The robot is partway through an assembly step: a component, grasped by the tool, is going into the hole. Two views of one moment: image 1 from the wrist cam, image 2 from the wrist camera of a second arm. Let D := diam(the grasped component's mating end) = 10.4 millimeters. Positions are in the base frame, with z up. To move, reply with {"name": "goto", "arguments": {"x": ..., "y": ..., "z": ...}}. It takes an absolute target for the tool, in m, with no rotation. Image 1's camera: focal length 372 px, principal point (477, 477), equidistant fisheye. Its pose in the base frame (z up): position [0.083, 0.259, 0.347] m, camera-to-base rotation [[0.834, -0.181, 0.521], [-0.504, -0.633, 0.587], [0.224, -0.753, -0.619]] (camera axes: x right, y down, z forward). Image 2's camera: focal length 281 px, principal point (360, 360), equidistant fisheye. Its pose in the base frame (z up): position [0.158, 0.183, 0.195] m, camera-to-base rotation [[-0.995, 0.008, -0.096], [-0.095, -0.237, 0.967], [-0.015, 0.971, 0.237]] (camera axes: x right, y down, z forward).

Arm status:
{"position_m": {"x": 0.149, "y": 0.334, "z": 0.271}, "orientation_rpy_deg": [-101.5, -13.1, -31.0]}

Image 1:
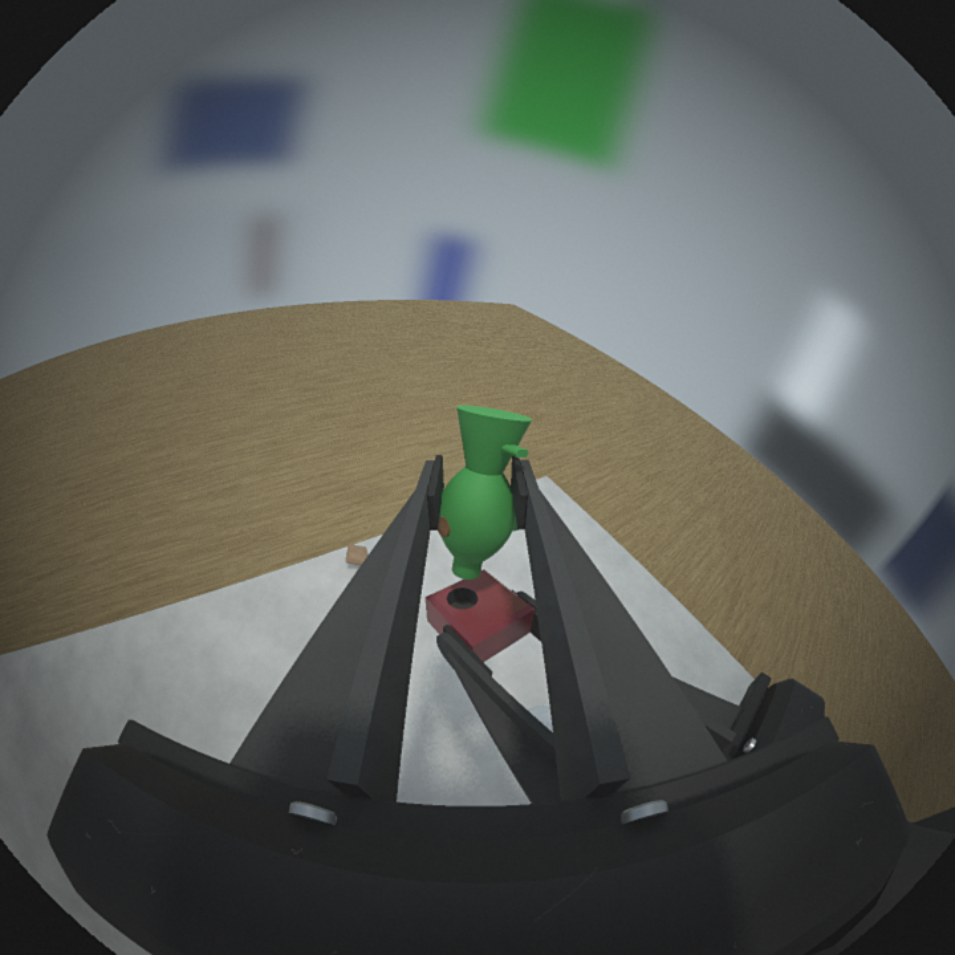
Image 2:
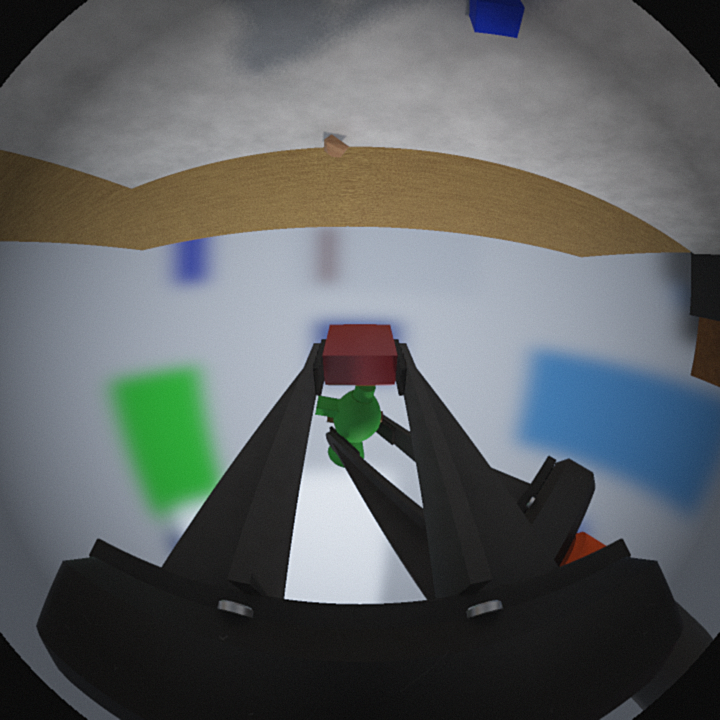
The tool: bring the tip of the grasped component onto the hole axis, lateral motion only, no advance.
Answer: {"name": "goto", "arguments": {"x": 0.148, "y": 0.334, "z": 0.271}}

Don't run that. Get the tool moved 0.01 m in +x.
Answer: {"name": "goto", "arguments": {"x": 0.159, "y": 0.334, "z": 0.271}}
